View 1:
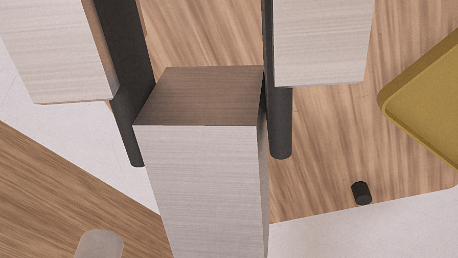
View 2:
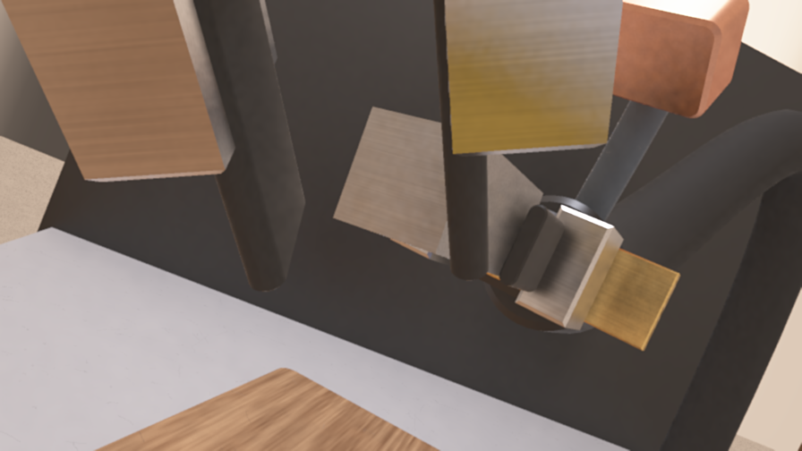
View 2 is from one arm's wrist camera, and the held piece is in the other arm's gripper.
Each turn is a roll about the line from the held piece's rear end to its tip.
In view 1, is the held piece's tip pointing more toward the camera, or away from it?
Away

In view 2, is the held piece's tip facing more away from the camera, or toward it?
Toward

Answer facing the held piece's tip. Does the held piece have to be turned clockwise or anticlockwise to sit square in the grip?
Clockwise

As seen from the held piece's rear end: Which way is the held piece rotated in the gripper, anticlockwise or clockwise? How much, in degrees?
Clockwise, 6.6°
